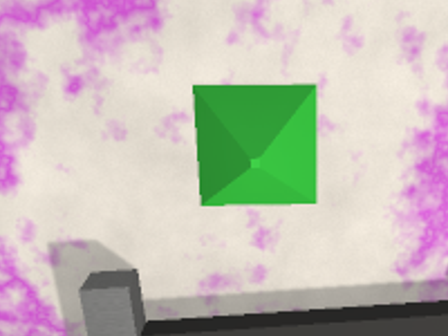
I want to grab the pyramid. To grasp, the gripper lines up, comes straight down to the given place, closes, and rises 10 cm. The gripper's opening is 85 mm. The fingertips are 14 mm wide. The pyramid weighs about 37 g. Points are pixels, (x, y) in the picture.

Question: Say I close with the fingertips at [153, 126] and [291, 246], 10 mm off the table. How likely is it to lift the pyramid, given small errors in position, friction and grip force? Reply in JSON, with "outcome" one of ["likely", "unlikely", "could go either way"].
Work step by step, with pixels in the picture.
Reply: Way in: clear.
The fingers overlap it by 12 mm from their tips.
They meet a corner or a slope.
That's too steep for friction to hold.
Answer: {"outcome": "unlikely"}
